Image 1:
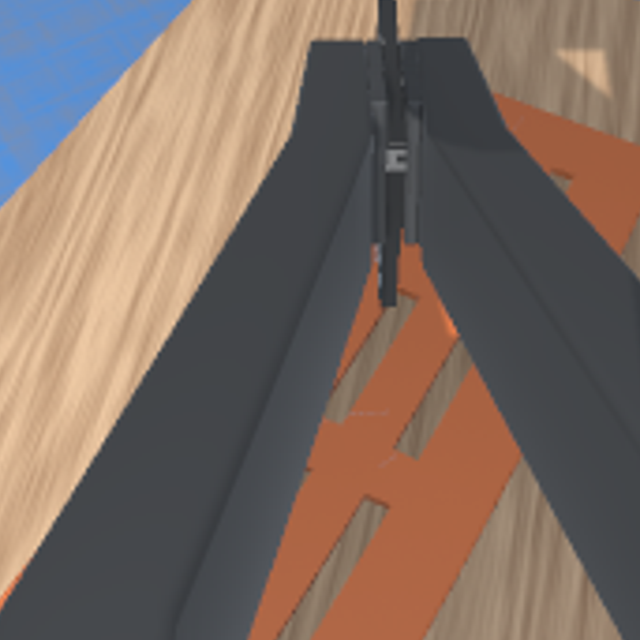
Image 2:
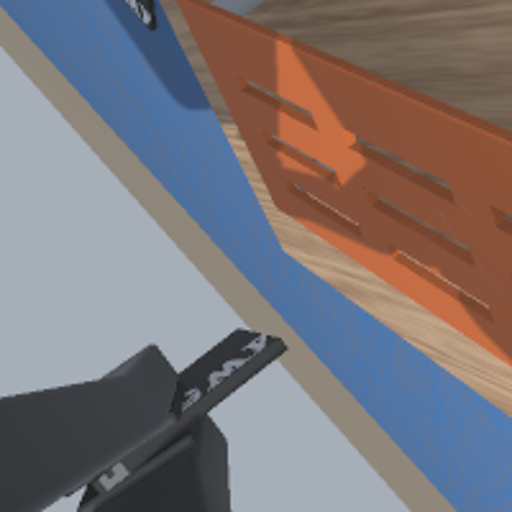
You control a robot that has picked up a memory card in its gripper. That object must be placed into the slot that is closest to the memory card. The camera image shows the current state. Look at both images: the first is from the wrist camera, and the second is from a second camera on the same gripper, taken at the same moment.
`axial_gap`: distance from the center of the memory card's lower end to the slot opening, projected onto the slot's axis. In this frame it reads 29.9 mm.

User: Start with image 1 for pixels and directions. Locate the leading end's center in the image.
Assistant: (383, 233)

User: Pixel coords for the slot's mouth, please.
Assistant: (370, 353)

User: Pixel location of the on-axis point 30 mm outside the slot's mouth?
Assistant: (375, 234)

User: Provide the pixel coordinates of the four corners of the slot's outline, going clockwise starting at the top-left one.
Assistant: (397, 286), (421, 296), (341, 425), (316, 413)

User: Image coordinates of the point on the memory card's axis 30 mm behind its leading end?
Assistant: (391, 76)

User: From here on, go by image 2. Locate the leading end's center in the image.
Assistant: (261, 337)

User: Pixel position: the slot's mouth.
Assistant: (417, 225)

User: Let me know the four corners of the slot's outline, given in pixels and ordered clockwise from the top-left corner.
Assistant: (363, 187), (469, 248), (476, 268), (371, 205)

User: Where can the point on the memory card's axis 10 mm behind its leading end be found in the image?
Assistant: (209, 378)

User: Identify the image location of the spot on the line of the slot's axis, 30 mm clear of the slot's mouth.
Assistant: (265, 343)

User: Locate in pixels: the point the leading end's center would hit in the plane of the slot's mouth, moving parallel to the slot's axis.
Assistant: (413, 220)

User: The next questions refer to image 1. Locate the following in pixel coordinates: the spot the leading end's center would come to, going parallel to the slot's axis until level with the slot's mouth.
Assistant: (377, 352)

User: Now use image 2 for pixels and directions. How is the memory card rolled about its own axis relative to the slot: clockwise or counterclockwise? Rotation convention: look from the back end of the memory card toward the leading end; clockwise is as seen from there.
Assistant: counterclockwise

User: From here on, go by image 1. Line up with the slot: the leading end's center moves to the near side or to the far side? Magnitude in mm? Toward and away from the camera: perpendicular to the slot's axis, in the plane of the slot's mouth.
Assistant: 0 mm
